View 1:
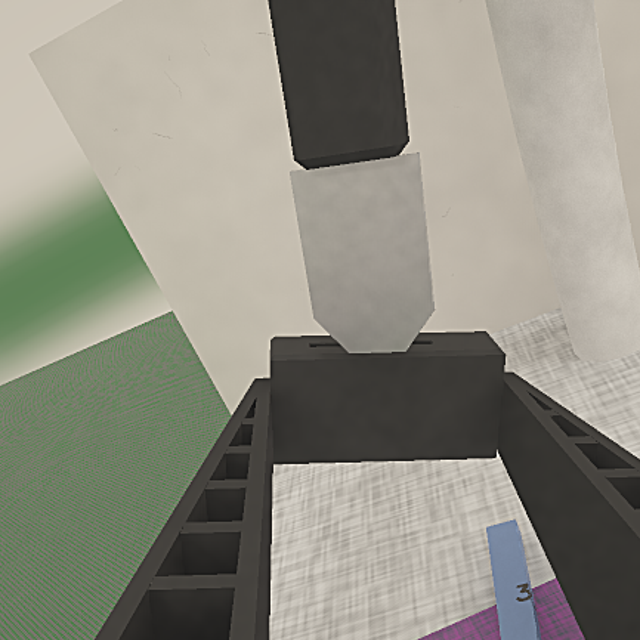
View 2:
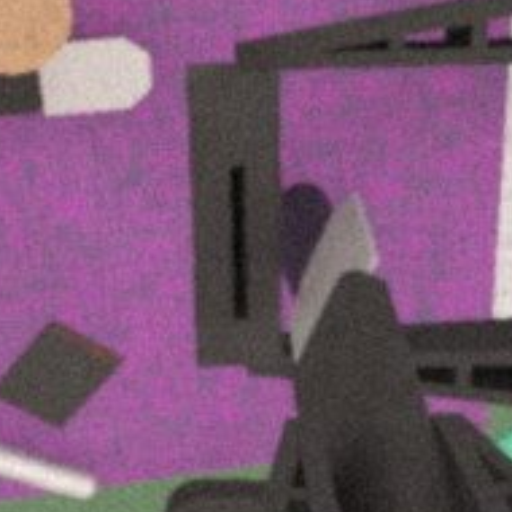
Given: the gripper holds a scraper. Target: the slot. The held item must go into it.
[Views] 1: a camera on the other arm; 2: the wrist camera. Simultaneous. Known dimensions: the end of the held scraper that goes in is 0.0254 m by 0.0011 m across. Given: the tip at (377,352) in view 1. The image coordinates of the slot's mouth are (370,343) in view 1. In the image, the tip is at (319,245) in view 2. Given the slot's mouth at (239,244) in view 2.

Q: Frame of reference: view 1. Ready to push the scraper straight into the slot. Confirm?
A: Not yet. Tilt the scraper's rear end 8° right, pivoting on its tip. Twist it 24° counterclockwise, as seen from its rear end. Move the scraper 1 mm left and 14 mm to the far side. Then slide it straight in.
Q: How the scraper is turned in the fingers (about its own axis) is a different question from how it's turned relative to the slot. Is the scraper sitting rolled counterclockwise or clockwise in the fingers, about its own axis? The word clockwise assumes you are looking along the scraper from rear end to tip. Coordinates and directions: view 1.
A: clockwise
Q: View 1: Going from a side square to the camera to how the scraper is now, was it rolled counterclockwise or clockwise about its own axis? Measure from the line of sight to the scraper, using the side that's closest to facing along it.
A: clockwise
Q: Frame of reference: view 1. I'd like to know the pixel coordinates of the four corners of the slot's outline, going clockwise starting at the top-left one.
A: (310,343), (430,340), (432,343), (310,346)
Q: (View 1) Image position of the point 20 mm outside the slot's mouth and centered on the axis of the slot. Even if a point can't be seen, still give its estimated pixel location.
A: (372,252)
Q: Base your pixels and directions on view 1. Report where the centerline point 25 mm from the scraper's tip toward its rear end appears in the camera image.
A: (360,228)
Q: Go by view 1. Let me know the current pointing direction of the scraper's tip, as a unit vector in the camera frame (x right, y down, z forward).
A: [0.16, 0.90, 0.41]
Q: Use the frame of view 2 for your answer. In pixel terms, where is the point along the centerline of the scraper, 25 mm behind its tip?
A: (331,300)
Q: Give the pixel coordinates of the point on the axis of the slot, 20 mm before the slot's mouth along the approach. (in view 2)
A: (245,270)
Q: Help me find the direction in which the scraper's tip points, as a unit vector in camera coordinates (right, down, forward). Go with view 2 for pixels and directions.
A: [-0.02, -0.54, 0.84]
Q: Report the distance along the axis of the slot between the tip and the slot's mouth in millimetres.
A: 2 mm
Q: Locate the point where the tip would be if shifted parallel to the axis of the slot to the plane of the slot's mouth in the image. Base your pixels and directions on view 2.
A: (318,242)
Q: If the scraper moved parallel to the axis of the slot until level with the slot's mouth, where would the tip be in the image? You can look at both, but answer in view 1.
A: (377,363)
